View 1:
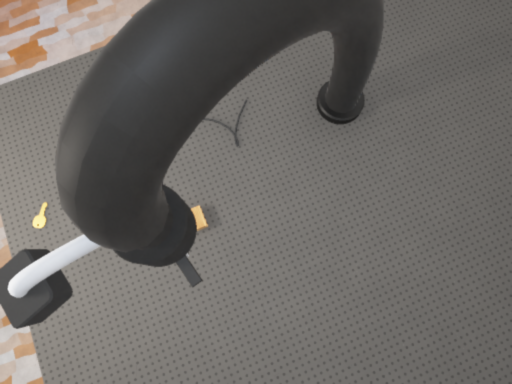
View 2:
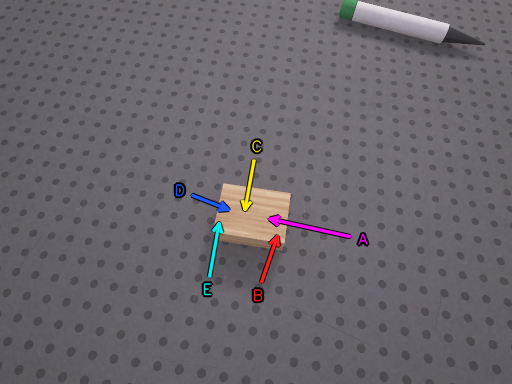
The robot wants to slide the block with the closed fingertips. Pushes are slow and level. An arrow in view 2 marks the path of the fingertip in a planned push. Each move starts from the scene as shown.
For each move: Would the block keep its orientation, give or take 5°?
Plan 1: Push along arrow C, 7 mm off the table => No.
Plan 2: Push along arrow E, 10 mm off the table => No.
